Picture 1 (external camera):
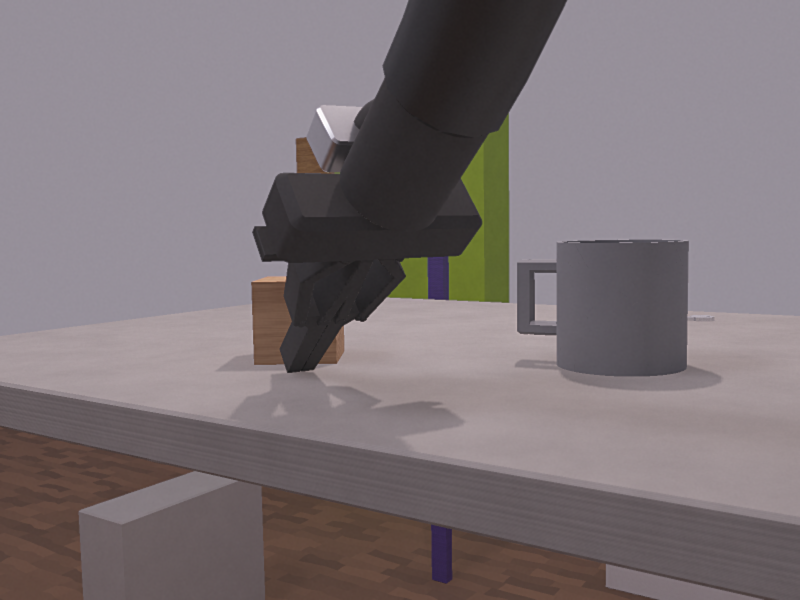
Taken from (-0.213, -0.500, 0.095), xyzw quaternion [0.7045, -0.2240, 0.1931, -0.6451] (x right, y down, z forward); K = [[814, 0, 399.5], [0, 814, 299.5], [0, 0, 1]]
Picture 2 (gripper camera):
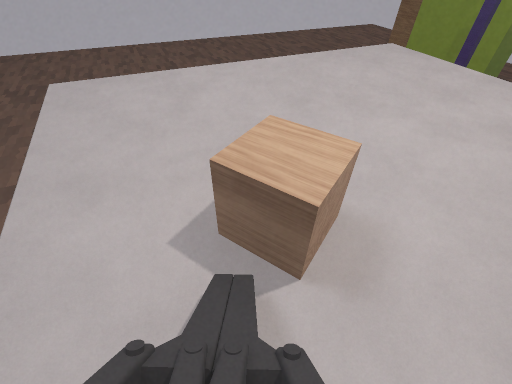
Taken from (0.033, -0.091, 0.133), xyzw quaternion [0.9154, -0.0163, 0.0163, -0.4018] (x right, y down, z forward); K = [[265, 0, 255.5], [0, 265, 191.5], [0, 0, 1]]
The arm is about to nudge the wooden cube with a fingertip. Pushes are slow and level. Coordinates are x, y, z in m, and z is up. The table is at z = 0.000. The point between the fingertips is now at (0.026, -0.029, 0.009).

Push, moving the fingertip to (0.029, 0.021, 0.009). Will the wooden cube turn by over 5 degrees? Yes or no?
Yes

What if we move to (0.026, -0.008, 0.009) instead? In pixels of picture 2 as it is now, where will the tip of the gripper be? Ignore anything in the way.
(234, 256)

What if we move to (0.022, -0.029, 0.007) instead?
(224, 294)
